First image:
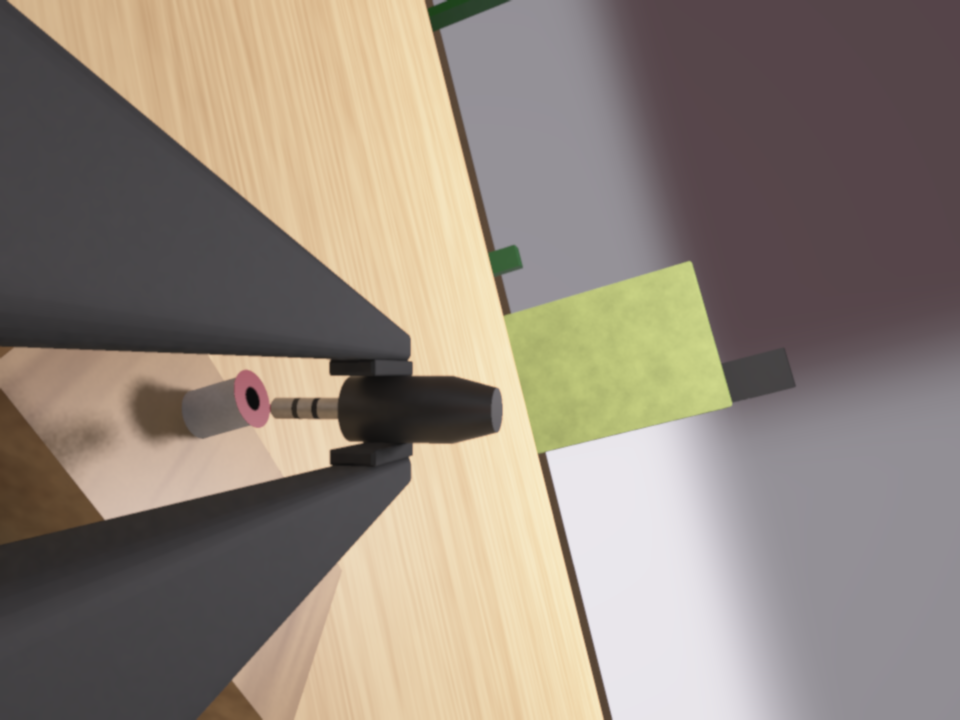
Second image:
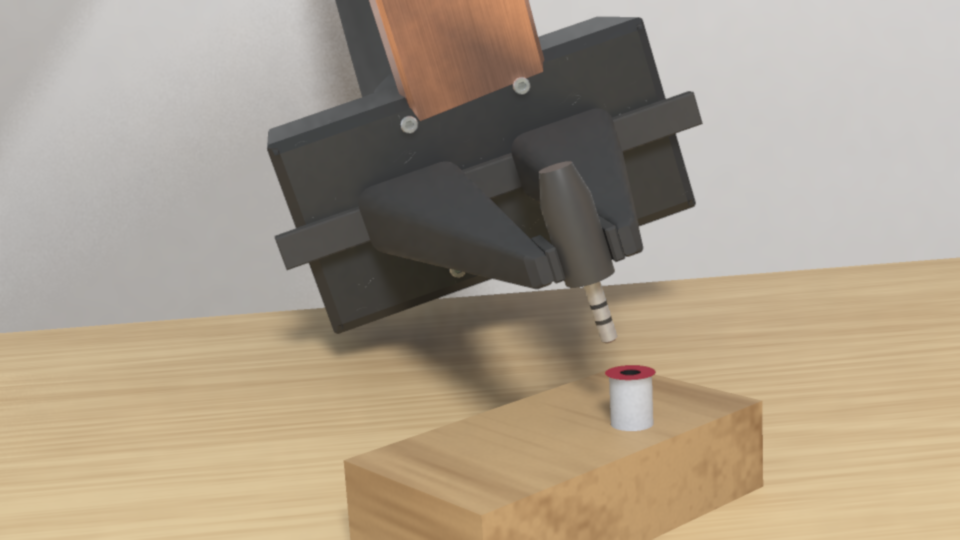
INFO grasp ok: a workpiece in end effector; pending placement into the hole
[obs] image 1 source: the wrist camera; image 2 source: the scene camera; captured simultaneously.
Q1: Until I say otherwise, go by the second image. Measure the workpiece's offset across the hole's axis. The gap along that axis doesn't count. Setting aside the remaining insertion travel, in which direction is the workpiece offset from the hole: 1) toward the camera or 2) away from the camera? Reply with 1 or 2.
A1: 2
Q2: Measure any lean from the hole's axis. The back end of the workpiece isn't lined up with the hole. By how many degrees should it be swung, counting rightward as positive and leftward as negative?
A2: +14°
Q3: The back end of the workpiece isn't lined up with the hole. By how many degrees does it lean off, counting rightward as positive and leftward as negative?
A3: -14°
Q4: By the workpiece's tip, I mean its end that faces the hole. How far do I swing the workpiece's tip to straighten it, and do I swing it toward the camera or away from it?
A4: 3°, toward the camera
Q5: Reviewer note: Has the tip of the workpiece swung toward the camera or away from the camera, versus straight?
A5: The tip has swung 3° away from the camera.
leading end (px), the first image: (273, 408)
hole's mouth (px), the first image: (252, 398)
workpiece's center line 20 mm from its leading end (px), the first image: (387, 409)
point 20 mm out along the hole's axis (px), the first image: (357, 368)
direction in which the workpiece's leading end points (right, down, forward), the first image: [-0.96, 0.01, 0.27]
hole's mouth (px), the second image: (630, 372)
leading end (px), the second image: (610, 340)
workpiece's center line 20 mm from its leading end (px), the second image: (581, 250)
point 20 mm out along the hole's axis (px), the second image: (627, 276)
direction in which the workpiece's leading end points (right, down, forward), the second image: [0.31, 0.92, 0.23]
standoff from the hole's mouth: 5.9 mm
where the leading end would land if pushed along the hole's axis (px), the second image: (611, 368)
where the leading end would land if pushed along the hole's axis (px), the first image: (243, 416)
